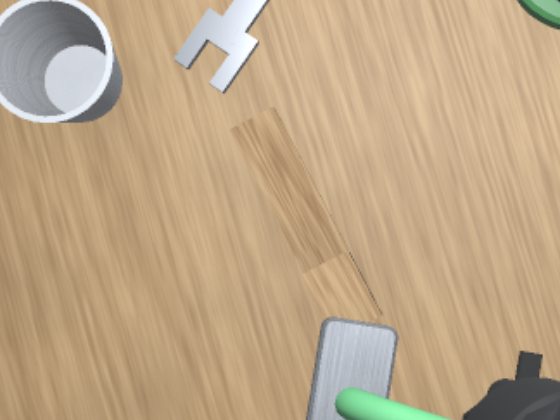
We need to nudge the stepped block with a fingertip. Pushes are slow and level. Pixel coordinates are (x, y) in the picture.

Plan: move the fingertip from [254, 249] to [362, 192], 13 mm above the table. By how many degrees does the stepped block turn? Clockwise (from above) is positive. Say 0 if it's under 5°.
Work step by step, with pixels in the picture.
In the picture, it goes mostly right.
The center of mass is at [319, 249].
The push's line passes above the center of mass.
Pushing right, above the center of mass, turns it clockwise.
Answer: 50
